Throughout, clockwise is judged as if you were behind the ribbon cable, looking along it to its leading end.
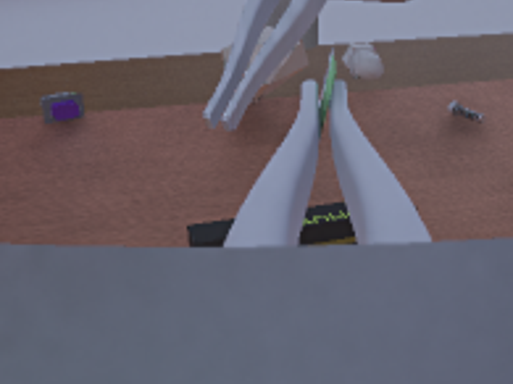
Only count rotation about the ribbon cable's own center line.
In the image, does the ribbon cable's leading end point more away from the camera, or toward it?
away
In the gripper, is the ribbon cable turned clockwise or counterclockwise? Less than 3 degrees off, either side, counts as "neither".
clockwise
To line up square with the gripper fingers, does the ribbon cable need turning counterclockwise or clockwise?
counterclockwise
